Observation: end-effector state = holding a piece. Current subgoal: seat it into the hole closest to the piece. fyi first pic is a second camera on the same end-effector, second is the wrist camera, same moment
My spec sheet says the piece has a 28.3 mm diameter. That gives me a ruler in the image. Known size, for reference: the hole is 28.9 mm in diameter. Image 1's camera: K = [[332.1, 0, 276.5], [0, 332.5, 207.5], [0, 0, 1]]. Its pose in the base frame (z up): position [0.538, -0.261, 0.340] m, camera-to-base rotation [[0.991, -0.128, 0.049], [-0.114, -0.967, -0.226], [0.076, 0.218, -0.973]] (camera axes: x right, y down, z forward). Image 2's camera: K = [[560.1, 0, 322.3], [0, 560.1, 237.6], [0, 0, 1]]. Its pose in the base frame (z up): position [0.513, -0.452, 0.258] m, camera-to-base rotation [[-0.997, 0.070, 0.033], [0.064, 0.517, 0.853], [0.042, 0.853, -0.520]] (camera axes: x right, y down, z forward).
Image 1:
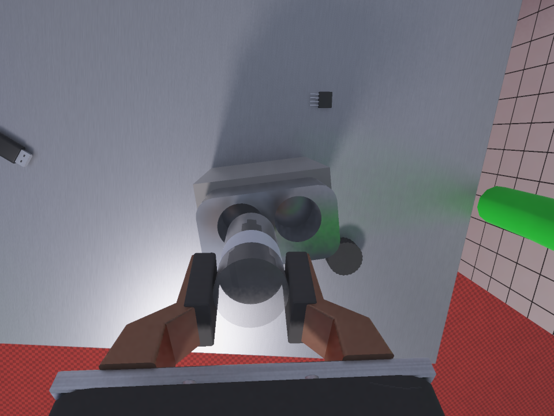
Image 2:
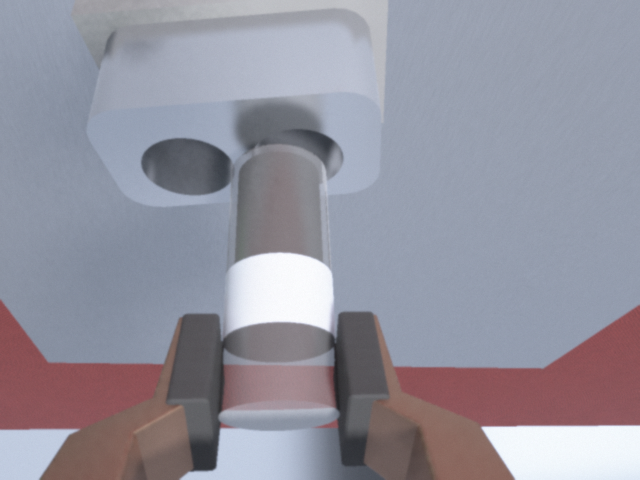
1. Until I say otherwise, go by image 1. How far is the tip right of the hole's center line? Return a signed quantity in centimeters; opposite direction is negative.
+0.60
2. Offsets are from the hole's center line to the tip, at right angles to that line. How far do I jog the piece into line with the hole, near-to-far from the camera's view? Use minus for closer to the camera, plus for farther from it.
-3.0 mm
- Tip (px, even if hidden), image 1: (251, 235)
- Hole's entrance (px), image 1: (241, 226)
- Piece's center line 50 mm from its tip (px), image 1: (251, 270)
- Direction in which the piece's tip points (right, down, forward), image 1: [-0.08, -0.22, 0.97]
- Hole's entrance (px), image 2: (297, 160)
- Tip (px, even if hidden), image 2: (279, 172)
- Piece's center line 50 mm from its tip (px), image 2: (279, 328)
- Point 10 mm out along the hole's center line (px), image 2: (298, 186)
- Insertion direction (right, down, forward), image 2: [-0.04, -0.85, 0.52]
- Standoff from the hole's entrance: 0.75 cm
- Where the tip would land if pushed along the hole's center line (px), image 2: (279, 153)
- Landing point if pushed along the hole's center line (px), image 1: (251, 232)
